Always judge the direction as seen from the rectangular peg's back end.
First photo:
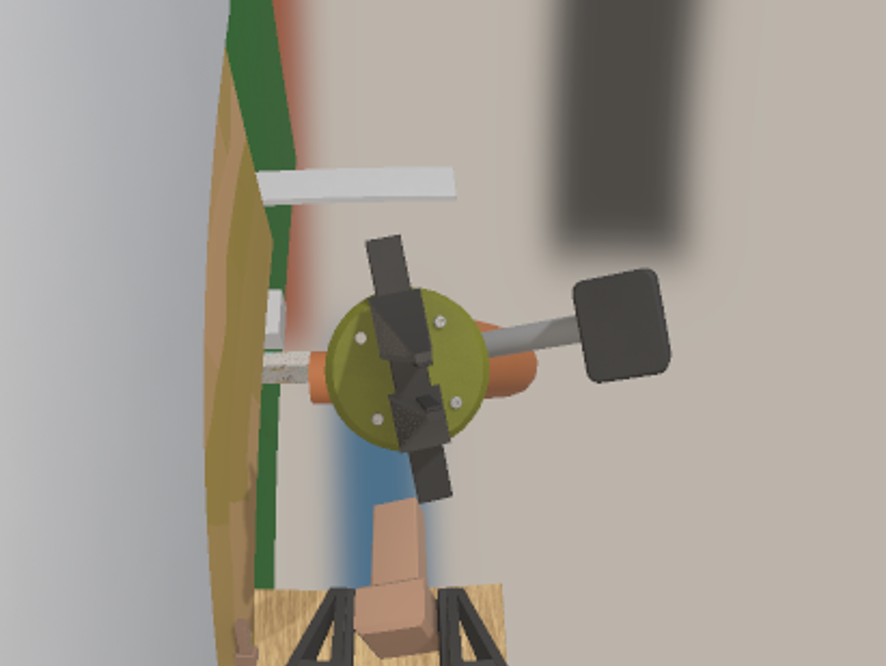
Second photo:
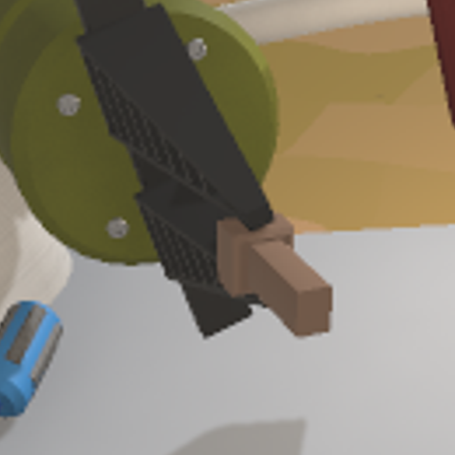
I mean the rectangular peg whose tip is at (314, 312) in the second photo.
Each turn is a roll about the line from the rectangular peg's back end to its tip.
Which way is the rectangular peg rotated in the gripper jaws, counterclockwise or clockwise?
Counterclockwise
